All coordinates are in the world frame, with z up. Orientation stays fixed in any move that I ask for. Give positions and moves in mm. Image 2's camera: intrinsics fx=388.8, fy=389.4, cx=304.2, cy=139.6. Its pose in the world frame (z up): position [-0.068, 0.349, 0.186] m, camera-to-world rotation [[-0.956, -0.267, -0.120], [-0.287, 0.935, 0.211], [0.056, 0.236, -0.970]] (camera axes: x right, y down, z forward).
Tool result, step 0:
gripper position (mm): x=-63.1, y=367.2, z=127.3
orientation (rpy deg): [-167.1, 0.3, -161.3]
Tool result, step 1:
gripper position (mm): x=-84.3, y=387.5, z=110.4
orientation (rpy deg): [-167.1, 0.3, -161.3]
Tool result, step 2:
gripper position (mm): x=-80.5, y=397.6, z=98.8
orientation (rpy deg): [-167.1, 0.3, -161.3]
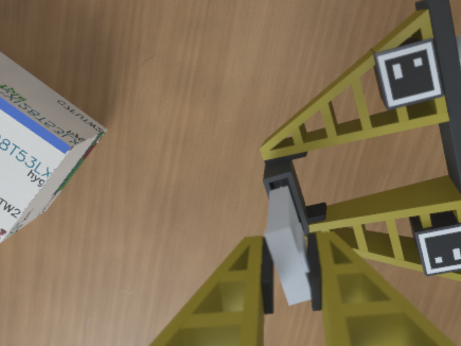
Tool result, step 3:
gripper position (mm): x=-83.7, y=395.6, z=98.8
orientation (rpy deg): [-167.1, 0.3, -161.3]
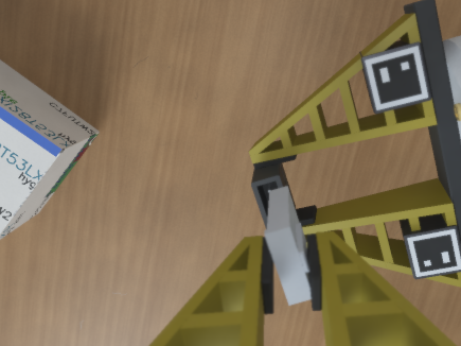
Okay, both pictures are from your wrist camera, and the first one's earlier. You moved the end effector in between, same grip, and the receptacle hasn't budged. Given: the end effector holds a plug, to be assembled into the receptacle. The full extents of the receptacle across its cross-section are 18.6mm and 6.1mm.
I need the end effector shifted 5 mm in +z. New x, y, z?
x=-83.7, y=395.6, z=103.8
